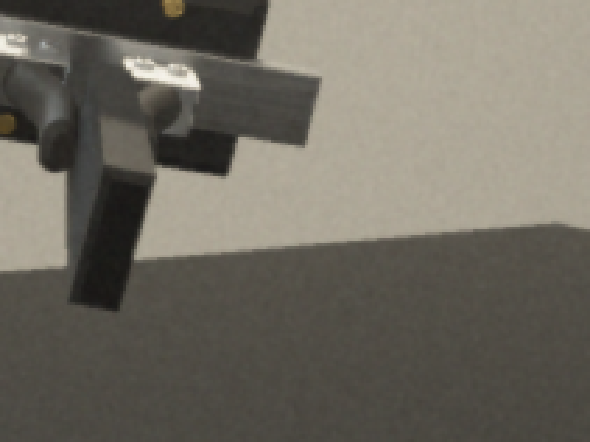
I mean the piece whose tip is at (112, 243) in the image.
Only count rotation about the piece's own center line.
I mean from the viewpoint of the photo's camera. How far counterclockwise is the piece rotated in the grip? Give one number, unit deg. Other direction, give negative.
-2

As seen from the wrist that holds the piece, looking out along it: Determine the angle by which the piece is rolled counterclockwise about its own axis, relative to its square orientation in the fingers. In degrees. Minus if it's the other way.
2
